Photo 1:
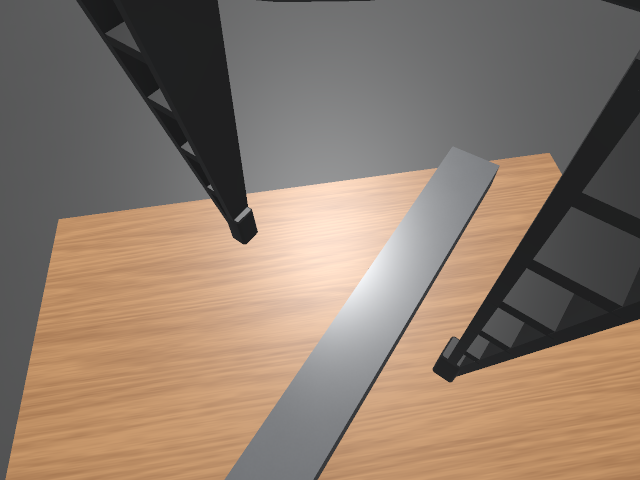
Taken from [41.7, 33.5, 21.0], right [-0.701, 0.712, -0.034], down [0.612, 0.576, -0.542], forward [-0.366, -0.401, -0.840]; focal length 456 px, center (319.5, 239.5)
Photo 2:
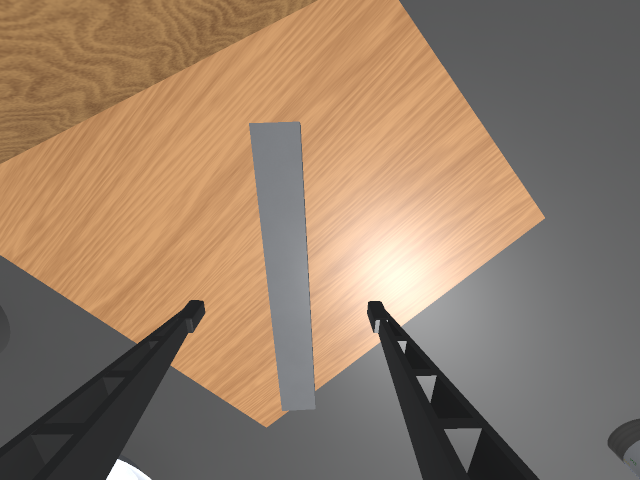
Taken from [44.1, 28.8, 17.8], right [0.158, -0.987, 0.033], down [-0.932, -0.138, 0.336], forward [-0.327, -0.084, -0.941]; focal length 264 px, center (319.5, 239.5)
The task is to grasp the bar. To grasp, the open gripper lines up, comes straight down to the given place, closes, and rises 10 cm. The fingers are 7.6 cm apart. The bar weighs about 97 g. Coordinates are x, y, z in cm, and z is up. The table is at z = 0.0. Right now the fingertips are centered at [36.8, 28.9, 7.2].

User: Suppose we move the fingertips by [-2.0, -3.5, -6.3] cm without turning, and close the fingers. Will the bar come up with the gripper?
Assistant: No

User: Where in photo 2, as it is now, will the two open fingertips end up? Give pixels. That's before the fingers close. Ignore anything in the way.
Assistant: [287, 285] and [390, 286]

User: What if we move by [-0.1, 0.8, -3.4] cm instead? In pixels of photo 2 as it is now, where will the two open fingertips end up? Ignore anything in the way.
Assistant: [213, 273] and [342, 274]

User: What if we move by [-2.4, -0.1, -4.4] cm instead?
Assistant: [231, 299] and [346, 300]

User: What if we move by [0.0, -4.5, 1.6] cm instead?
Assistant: [299, 340] and [474, 340]

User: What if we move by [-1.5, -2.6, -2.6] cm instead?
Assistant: [267, 308] and [395, 309]

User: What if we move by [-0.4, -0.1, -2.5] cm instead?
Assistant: [224, 287] and [358, 288]

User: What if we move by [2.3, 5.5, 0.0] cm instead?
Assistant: [71, 245] and [254, 248]

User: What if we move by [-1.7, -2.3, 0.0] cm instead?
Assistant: [252, 342] and [404, 341]
